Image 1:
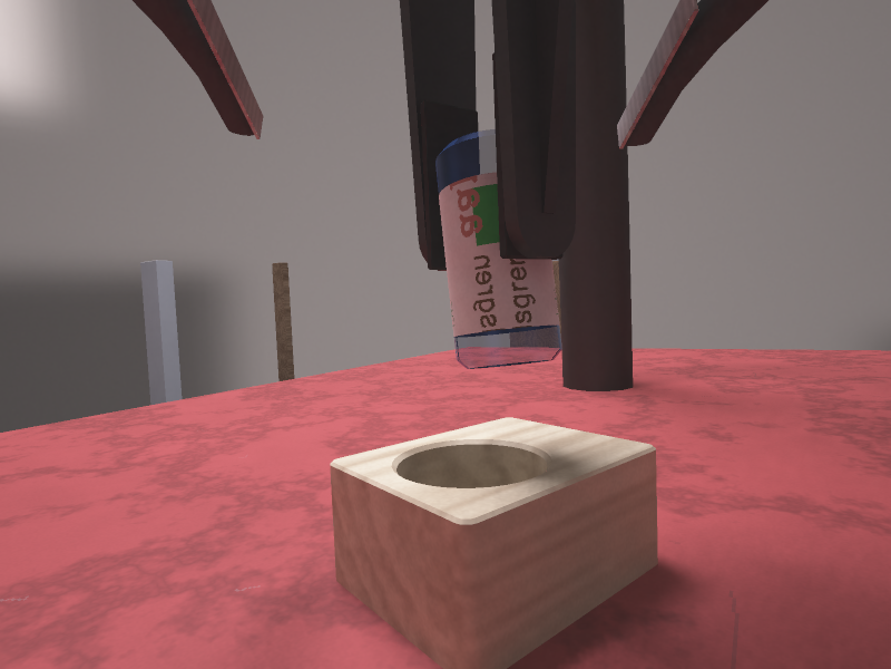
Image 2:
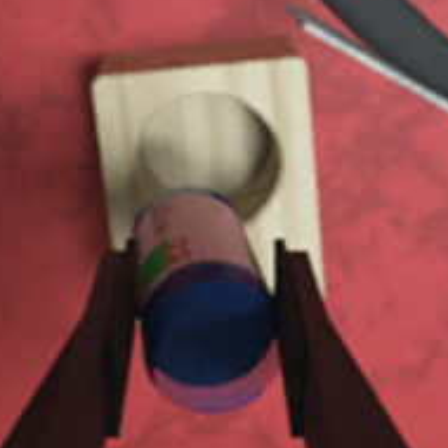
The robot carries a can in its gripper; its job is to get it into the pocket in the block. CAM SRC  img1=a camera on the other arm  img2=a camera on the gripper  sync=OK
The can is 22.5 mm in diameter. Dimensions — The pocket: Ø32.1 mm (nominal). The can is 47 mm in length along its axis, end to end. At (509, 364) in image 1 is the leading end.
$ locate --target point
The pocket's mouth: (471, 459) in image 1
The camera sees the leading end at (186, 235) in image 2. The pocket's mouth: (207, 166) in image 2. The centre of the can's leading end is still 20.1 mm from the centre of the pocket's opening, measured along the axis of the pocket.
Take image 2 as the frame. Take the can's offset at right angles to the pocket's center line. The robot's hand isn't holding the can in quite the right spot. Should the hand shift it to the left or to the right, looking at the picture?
It should shift it to the right.

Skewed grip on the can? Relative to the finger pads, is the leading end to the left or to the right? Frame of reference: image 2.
Left

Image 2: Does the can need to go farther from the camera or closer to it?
Closer to the camera, by 8.1 mm.

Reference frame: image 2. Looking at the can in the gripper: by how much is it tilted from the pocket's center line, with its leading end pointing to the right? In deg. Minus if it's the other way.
-7

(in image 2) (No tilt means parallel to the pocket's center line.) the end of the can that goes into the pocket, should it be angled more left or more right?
right

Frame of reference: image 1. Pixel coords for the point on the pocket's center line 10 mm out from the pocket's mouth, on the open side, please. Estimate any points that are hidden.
(469, 413)

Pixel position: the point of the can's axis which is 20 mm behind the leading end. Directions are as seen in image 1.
(499, 272)

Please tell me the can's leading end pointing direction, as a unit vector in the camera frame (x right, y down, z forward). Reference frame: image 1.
[0.11, 0.99, -0.05]

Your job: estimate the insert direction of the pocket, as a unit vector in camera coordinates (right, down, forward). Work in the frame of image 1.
[0.04, 1.00, 0.06]

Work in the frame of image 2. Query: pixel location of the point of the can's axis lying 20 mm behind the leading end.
(197, 278)

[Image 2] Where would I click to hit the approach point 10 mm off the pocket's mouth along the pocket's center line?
(207, 181)

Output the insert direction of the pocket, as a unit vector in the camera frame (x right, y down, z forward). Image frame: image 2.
[0.00, -0.22, 0.98]

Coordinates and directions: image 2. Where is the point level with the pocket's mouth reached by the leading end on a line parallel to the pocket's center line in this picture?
(188, 200)

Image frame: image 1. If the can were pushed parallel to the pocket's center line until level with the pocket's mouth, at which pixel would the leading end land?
(513, 457)

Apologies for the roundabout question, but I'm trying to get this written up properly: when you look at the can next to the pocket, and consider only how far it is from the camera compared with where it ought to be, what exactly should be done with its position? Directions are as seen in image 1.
Move it closer to the camera

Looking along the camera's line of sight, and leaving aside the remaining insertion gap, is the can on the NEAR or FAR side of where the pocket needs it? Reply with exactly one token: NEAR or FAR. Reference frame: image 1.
FAR

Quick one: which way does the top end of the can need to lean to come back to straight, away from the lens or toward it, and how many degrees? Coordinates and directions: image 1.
Toward the lens, 6°

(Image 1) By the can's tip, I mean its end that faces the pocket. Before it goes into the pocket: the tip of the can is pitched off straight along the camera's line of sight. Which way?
Toward the lens
